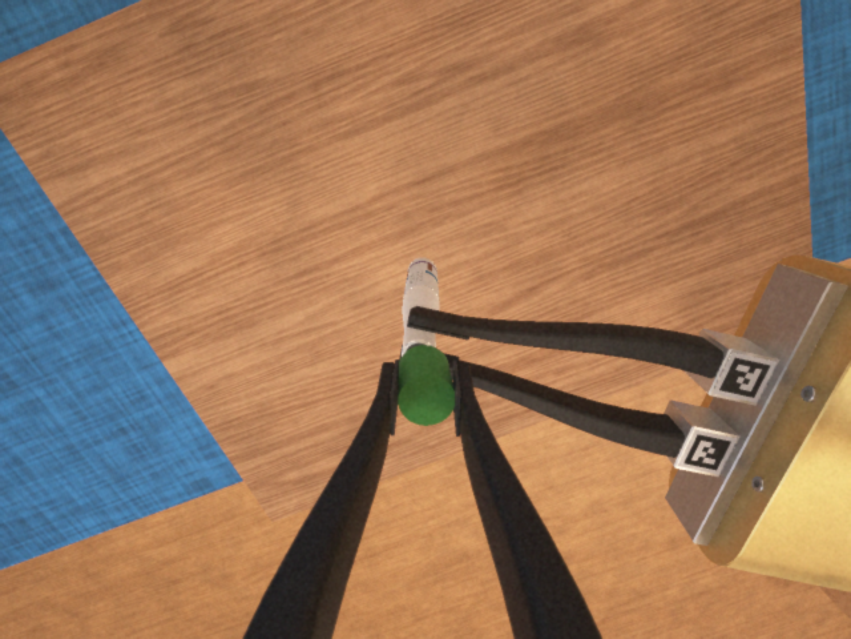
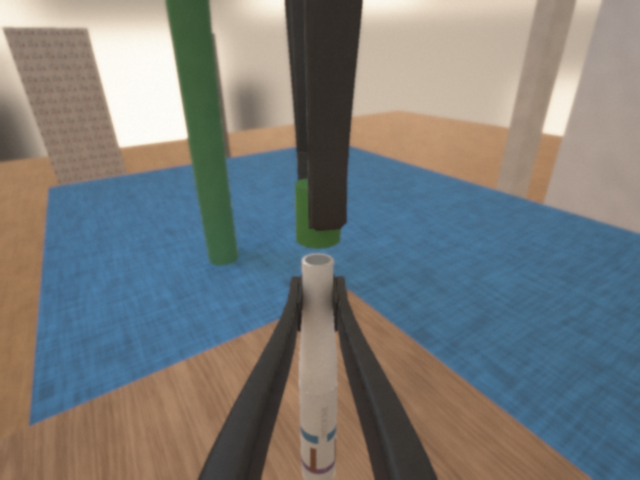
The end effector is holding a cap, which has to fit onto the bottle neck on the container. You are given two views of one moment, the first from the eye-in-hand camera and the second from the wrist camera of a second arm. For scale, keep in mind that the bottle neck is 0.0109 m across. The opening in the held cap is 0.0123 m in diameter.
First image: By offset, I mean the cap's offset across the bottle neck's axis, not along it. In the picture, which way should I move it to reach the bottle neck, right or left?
left

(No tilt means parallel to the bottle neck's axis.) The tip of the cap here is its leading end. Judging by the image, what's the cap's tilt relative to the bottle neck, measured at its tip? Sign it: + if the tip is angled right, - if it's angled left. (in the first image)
-3°

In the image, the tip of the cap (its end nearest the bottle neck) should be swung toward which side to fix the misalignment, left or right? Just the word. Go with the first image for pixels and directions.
right

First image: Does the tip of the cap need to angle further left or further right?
Further right
